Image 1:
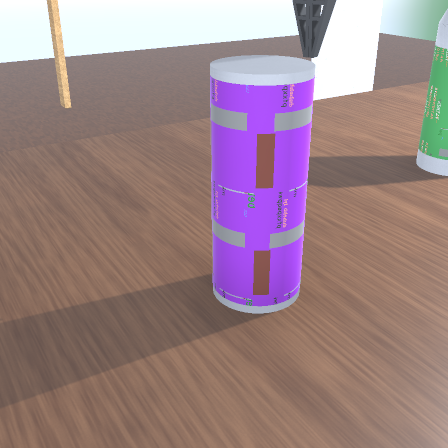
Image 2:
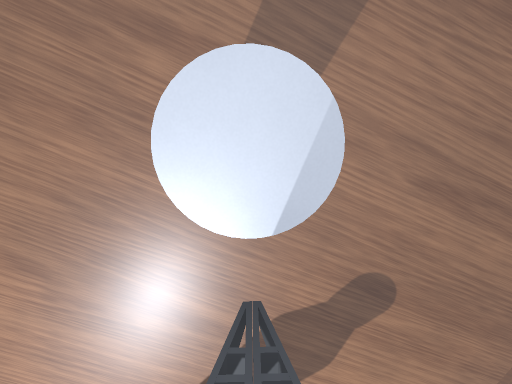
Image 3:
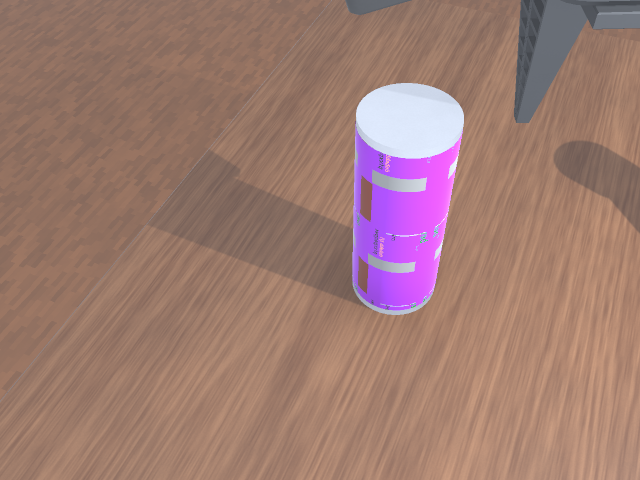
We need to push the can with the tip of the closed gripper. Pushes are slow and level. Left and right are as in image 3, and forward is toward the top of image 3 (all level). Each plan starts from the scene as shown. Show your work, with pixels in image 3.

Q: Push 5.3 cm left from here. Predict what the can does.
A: Center of mass: (400, 209)
Path: (521, 118) to (414, 121)
The push is 13.0 cm up, and the edge of the base is 2.6 cm past the center of mass.
Tipping takes table friction over about 0.2, and most tables have more.
Answer: It starts to tip over.

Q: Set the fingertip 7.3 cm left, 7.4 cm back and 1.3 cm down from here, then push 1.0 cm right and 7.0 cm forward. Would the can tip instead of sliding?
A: Center of mass: (400, 209)
Path: (382, 251) to (392, 146)
The push is 11.7 cm up, and the edge of the base is 2.6 cm past the center of mass.
Tipping takes table friction over about 0.2, and most tables have more.
Answer: Yes
